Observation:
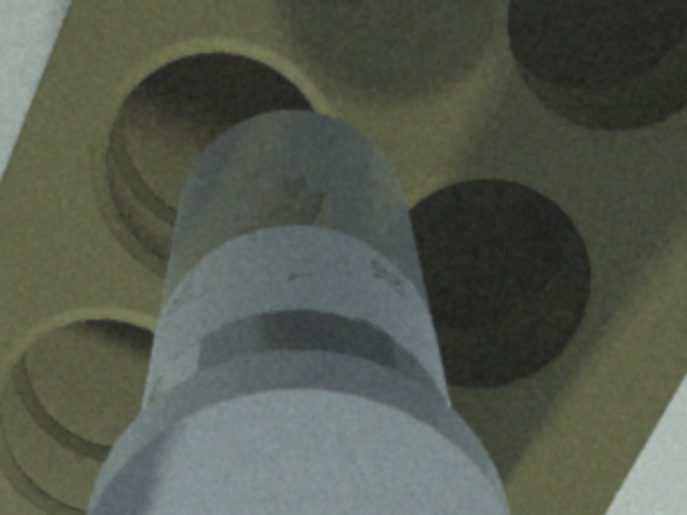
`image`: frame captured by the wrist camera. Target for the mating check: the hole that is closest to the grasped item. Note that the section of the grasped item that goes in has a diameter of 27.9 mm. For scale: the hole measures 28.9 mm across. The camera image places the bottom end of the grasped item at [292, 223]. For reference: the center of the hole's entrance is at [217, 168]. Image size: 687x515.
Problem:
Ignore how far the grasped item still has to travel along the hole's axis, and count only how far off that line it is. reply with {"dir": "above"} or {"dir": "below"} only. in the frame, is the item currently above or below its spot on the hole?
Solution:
{"dir": "below"}
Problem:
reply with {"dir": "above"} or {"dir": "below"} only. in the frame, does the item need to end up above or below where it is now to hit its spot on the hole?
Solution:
{"dir": "above"}
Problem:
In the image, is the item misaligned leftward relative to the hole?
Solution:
No
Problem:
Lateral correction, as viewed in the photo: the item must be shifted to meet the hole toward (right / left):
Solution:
Left
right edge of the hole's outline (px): [329, 168]
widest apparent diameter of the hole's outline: 226 px
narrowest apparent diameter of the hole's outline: 220 px
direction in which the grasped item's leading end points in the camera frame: [-0.01, -0.46, 0.89]
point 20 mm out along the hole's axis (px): [211, 209]
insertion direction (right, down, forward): [0.00, -0.45, 0.89]
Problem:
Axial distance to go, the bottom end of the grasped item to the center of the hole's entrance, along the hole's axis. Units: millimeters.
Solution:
Can't tell exactly from nearly end-on: roughly 0 to 24 mm. A side view would settle it.
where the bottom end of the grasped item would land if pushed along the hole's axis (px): [293, 189]
